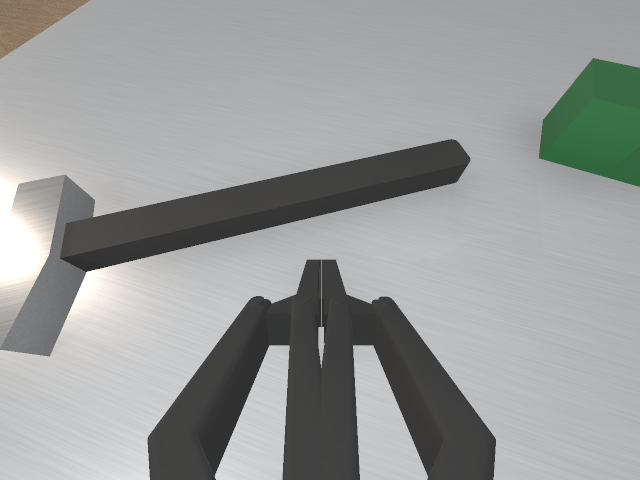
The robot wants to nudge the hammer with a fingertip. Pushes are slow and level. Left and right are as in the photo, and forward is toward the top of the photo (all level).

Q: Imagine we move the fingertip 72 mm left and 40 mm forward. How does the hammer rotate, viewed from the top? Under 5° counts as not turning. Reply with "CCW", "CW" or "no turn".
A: CCW

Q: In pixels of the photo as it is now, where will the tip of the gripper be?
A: (196, 206)

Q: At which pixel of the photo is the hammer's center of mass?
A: (85, 238)

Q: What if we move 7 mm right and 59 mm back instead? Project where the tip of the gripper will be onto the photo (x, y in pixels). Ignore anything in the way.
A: (339, 407)

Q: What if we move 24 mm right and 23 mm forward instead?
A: (364, 231)

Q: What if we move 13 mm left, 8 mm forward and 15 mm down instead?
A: (298, 268)
